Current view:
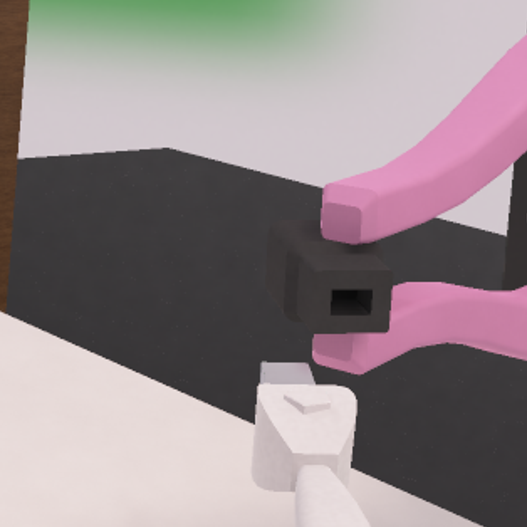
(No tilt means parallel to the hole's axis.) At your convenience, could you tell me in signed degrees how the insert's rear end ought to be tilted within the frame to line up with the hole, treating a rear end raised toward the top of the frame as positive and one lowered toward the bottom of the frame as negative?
+7.2°
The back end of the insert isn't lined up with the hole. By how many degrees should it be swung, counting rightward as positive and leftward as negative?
+3.7°
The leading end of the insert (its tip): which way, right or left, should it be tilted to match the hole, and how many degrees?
Left, 3.7°
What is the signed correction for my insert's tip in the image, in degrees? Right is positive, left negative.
-3.7°
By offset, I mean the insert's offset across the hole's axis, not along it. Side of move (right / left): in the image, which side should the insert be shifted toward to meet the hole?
Right
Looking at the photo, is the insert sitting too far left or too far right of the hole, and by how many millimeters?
Too far left, 16 mm
